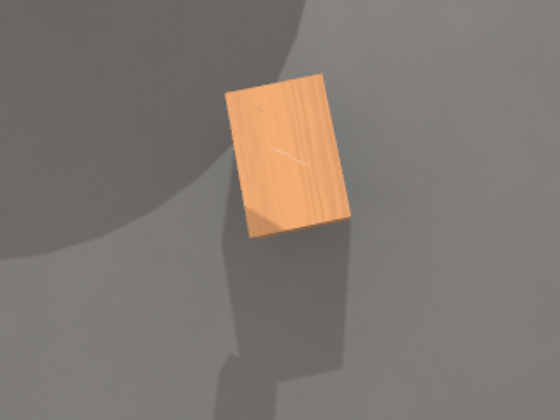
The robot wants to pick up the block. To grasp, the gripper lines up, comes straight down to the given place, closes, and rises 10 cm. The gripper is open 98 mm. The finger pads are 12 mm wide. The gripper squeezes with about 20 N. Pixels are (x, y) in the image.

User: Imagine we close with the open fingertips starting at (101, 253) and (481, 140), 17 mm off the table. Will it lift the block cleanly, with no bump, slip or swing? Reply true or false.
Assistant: true
